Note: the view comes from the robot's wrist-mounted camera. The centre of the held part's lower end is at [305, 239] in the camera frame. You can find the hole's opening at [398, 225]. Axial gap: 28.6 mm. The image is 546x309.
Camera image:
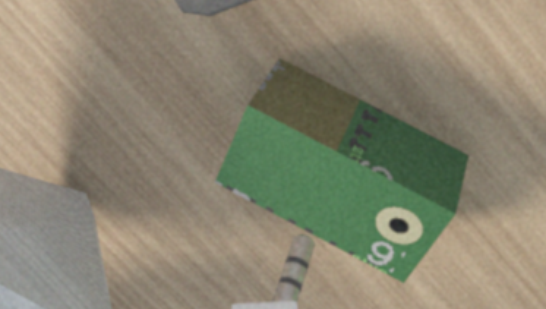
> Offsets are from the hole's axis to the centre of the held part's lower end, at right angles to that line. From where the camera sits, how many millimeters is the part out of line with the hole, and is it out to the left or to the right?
14 mm, to the left
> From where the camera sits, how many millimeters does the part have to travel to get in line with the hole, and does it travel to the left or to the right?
14 mm, to the right
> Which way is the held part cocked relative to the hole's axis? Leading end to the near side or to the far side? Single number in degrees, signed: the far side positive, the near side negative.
-14
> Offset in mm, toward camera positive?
17 mm
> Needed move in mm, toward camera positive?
-17 mm
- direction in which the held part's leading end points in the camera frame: [0.31, -0.70, 0.64]
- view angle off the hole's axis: 43 deg
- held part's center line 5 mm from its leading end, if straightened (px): [295, 262]
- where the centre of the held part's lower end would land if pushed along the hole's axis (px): [352, 133]
